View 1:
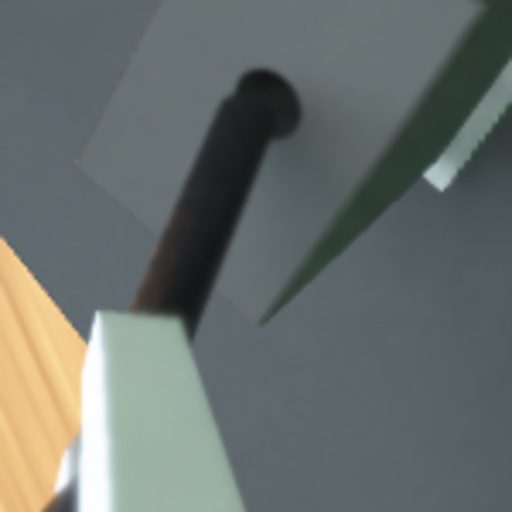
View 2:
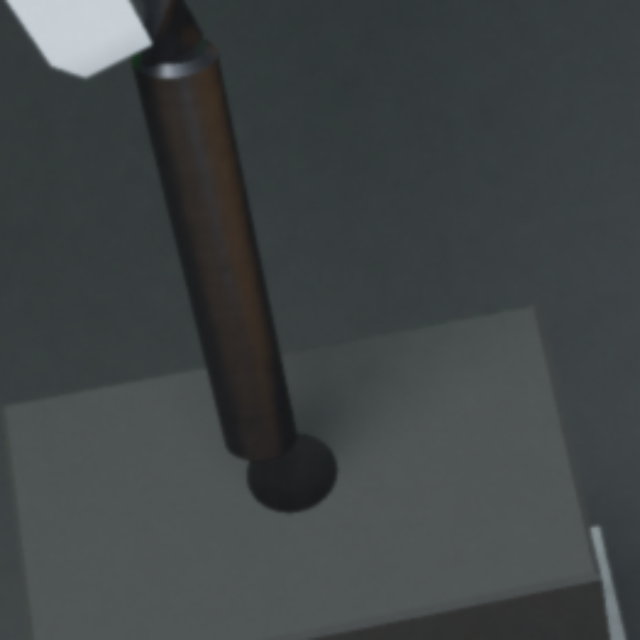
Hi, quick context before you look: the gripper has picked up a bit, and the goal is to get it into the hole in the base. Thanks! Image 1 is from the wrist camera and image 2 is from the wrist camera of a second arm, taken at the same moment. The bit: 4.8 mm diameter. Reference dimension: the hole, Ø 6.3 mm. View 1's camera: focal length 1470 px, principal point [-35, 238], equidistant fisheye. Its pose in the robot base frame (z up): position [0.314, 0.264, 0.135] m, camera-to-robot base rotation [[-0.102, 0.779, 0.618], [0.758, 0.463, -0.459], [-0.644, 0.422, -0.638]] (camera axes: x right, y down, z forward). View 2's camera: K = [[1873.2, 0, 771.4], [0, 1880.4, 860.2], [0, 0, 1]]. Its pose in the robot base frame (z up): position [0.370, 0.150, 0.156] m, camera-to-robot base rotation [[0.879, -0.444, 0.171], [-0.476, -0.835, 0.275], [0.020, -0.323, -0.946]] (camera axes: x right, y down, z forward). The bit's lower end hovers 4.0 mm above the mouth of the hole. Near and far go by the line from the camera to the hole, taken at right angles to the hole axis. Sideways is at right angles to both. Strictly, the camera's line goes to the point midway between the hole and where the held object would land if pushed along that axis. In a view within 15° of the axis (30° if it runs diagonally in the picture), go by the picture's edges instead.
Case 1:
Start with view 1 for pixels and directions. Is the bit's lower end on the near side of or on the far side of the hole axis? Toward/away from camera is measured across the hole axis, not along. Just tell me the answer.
near side
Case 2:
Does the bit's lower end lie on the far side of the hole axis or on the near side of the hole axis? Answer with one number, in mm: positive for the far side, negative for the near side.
-1.1
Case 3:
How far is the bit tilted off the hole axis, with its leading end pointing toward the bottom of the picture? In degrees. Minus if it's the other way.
-21
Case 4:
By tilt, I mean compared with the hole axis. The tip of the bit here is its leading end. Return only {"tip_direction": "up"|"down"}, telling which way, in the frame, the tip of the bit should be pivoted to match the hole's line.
{"tip_direction": "down"}
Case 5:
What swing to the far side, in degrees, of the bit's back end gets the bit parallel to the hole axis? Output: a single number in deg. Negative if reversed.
1
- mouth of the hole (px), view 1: [267, 104]
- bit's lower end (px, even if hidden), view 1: [248, 113]
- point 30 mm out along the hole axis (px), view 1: [39, 267]
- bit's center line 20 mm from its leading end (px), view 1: [173, 293]
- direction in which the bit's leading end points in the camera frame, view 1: [0.39, -0.67, 0.63]
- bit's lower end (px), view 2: [262, 444]
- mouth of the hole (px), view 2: [292, 472]
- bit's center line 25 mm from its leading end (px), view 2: [181, 88]
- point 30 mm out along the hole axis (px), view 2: [169, 185]
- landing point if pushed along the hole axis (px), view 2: [276, 475]
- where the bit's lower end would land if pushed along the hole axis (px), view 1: [273, 95]
